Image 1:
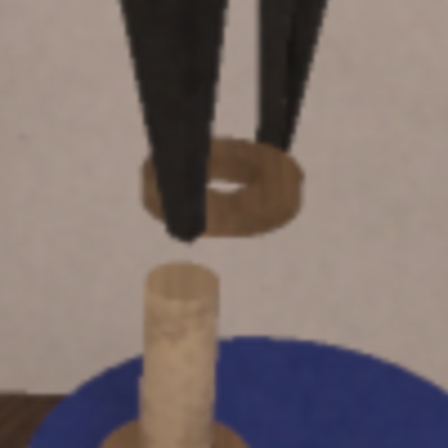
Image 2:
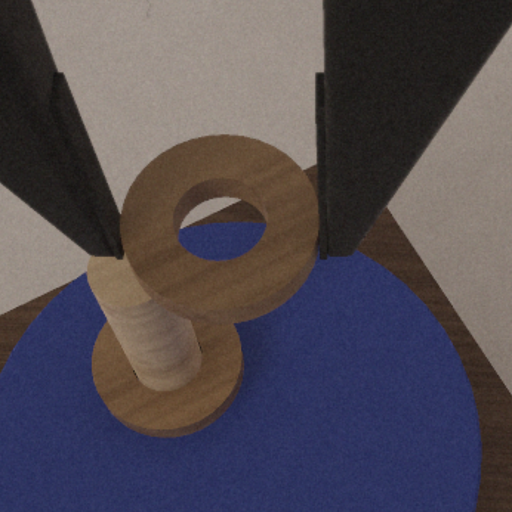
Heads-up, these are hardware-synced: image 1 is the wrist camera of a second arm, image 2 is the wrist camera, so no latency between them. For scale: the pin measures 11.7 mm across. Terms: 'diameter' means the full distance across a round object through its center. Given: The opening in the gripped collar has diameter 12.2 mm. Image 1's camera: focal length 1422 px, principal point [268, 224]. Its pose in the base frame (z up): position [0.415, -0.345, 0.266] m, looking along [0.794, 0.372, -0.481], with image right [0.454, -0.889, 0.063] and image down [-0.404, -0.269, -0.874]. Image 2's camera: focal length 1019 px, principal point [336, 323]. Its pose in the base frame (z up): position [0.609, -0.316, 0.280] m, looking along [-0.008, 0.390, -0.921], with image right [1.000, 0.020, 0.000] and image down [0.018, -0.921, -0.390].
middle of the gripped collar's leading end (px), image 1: [221, 199]
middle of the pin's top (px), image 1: [182, 281]
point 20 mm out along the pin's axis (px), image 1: [187, 165]
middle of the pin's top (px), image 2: [128, 268]
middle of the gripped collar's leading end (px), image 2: [223, 236]
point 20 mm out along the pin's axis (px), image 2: [97, 196]
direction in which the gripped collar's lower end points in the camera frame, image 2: [0.00, 0.39, 0.92]
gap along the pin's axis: 7.7 mm
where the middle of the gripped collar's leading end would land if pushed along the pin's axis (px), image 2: [229, 262]
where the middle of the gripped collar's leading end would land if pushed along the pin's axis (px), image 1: [219, 241]

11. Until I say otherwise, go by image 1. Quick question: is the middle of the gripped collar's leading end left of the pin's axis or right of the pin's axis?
right
